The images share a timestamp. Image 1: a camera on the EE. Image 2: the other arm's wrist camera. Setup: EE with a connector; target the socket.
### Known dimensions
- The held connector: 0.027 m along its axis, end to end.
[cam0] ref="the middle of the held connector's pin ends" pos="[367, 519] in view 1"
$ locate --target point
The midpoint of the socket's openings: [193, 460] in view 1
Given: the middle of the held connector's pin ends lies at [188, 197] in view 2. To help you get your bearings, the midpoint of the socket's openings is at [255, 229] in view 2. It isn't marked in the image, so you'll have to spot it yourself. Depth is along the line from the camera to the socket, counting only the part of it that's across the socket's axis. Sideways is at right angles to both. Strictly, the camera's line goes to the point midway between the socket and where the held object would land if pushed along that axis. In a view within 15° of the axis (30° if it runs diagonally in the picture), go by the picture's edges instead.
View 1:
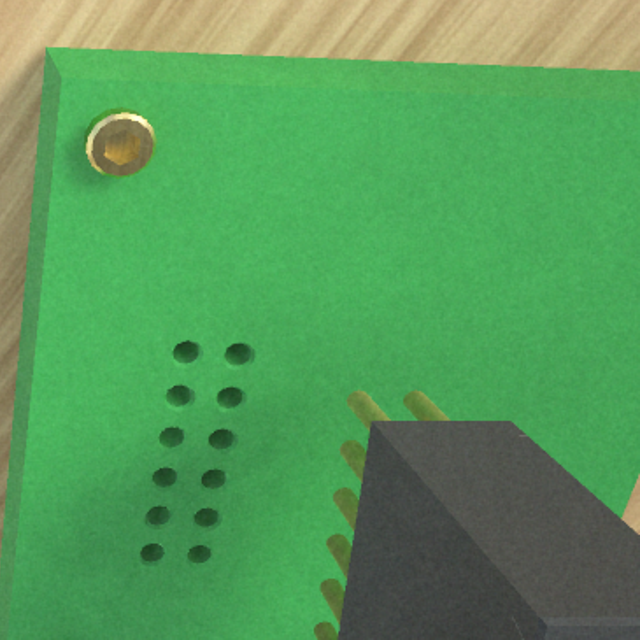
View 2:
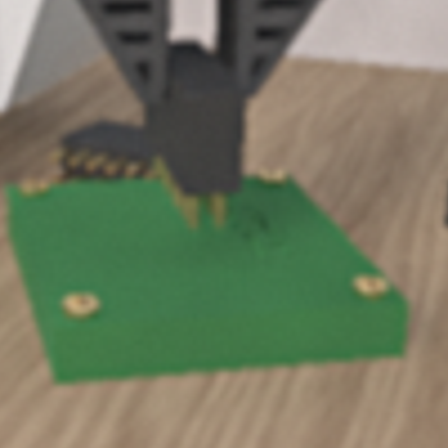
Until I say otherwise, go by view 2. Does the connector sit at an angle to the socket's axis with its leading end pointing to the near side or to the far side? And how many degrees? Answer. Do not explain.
Far side, 5°
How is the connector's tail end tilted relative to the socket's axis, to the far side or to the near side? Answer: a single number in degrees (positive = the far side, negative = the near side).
-5
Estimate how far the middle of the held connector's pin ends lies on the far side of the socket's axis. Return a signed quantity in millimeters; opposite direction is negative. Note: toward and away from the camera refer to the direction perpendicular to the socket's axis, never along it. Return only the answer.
-4.1
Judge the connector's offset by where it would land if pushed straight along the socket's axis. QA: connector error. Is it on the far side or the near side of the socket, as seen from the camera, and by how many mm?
Near side, 4.1 mm
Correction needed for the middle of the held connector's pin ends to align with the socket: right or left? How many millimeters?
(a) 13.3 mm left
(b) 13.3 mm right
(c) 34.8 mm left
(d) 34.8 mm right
b
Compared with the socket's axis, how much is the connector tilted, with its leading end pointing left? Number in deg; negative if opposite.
1
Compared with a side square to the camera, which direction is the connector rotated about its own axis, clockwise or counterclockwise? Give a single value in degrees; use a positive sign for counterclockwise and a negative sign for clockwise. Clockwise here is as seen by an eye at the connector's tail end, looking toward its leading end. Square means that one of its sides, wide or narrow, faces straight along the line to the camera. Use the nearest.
16
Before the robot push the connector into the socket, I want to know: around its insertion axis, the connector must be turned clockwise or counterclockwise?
Clockwise
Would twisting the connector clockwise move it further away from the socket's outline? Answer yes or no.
No
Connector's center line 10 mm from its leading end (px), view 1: [429, 607]
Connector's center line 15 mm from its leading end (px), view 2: [191, 124]
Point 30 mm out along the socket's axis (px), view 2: [262, 80]
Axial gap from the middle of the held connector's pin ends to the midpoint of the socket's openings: 7.6 mm
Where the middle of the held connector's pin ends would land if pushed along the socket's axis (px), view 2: [187, 234]
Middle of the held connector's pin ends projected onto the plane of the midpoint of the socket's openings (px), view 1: [330, 461]
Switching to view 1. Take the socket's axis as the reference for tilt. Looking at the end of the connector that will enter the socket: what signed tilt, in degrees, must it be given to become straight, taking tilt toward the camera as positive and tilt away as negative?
4°
